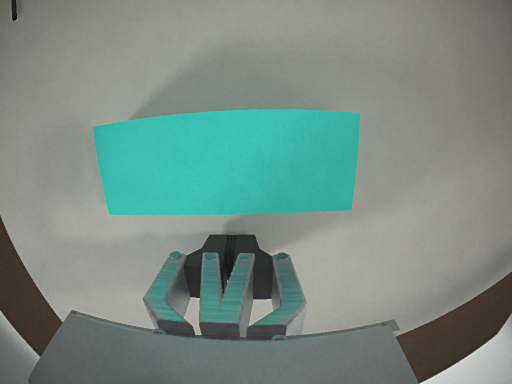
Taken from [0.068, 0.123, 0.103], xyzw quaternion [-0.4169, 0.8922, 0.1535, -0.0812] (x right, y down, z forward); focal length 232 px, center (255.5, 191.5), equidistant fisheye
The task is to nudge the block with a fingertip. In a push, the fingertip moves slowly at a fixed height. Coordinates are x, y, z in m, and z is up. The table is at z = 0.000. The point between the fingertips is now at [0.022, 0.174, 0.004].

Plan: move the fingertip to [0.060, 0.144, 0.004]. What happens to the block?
It slides along with almost no turn.

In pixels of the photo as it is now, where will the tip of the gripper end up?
[226, 157]

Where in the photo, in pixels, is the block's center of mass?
[223, 157]

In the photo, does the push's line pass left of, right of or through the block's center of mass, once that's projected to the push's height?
Through it

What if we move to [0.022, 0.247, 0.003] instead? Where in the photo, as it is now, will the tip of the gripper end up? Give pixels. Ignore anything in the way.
[153, 302]
